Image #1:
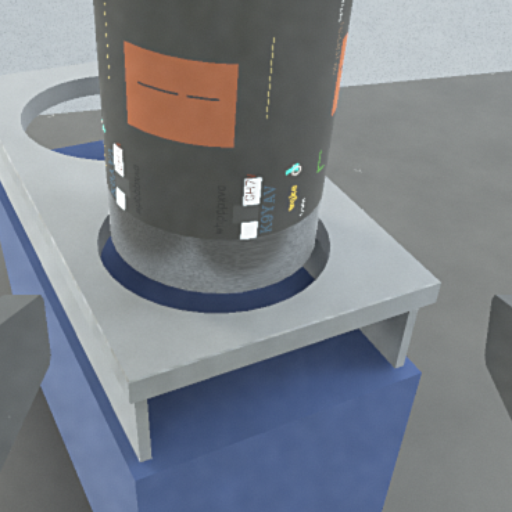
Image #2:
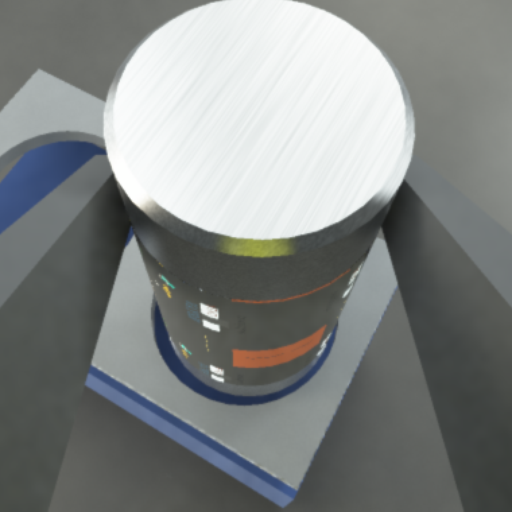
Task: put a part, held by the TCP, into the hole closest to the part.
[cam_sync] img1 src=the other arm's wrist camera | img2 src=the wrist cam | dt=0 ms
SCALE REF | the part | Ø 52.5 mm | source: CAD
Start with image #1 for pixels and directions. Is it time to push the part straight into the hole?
Yes. It's lined up and straight, so guide it straight in.
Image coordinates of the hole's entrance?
[215, 237]
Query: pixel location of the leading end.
[213, 234]
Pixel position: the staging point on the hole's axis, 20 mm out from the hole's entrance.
[216, 171]
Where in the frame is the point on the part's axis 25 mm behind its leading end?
[217, 147]
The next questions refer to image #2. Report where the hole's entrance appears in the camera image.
[244, 308]
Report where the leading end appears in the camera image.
[249, 313]
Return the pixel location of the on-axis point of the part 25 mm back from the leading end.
[250, 287]
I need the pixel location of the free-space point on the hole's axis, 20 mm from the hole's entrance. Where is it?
[243, 288]
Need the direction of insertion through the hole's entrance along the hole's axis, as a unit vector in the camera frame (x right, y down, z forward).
[0.00, 0.46, 0.89]
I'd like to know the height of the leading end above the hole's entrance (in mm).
3.2
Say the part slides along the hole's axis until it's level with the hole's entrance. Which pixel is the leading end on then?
[249, 316]
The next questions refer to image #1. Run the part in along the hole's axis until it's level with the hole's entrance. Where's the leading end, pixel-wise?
[213, 244]
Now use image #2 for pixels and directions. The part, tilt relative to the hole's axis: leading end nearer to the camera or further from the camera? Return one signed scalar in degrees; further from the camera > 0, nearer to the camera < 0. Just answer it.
0
